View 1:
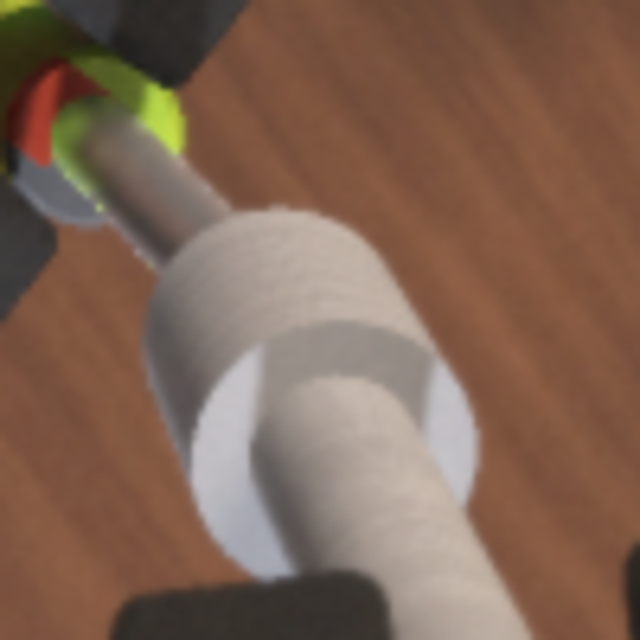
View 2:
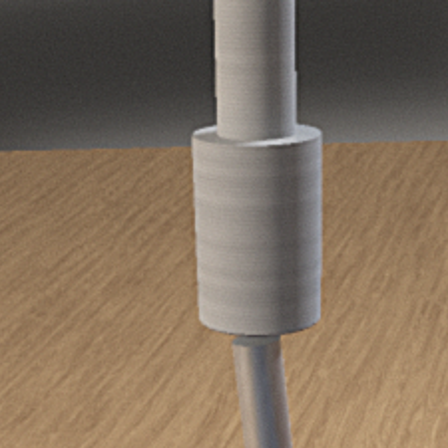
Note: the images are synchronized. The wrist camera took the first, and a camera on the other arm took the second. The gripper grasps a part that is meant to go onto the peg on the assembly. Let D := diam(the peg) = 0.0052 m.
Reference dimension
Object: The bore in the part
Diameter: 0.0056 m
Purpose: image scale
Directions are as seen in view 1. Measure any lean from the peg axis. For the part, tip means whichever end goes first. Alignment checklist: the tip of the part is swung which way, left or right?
right

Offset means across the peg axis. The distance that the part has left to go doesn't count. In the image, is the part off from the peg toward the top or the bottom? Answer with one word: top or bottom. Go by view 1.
bottom

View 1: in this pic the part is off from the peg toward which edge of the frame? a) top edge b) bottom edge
b

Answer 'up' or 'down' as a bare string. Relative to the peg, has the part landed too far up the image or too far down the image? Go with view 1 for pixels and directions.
down

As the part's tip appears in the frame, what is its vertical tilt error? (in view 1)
Tip tilted up
